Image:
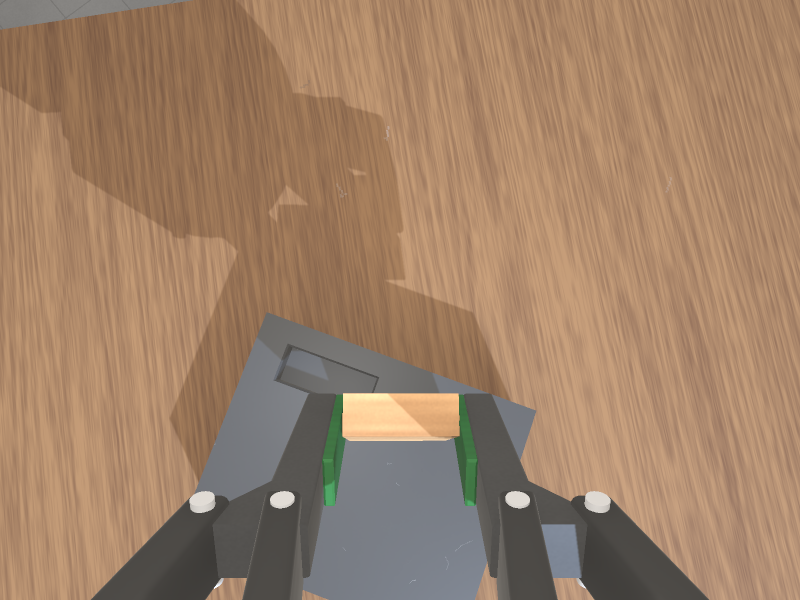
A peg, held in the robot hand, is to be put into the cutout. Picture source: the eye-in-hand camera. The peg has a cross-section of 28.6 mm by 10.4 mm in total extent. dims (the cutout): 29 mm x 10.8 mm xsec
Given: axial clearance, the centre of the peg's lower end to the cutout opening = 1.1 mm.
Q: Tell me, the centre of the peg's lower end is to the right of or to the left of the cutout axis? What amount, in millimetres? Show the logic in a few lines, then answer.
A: Leading end at [397, 423], cutout at [326, 378]
Gap along the axis ≈ 1.1 mm
Pushed straight in, it lands at [397, 422]
Its miss has a component of 71.5 px to the right
Scale that way ≈ 3.28 px/mm
Offset = 71.5 / 3.28 = 21.8 mm
Final answer: Right, 21.8 mm
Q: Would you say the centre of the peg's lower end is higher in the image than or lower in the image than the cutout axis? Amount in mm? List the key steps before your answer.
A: Leading end at [397, 423], cutout at [326, 378]
Gap along the axis ≈ 1.1 mm
Pushed straight in, it lands at [397, 422]
Its miss has a component of 44.2 px toward the bottom of the picture
Scale that way ≈ 3.32 px/mm
Offset = 44.2 / 3.32 = 13.3 mm
Final answer: Lower, 13.3 mm
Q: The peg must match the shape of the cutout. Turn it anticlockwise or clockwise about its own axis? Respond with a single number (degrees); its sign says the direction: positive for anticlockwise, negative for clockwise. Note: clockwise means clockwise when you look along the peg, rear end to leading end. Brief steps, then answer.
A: Across its leading end, its midline runs from [349, 423] to [444, 423]
Matched to the cutout, that would run from [353, 406] to [442, 439]
So it's rolled about 20° anticlockwise
Final answer: -20
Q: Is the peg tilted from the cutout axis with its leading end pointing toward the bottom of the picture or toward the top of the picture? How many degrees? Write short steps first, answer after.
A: Leading end at [397, 423]
30 mm back along its center line: [400, 416]
If it were straight, that would be at [397, 429]
The difference has a component of 13.7 px toward the top of the picture
At about 4.02 px/mm, that's 13.7 / 4.02 = 3.4 mm
Its rear end leans asin(3.4 / 30) = 7° that way, so its leading end points toward the bottom of the picture
Final answer: Down, 7°
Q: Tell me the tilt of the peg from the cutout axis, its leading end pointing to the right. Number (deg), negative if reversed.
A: -1
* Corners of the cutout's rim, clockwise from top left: [288, 345], [376, 378], [364, 412], [275, 379]
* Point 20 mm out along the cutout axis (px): [318, 377]
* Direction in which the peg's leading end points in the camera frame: [-0.03, 0.25, 0.97]
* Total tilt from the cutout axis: 7°
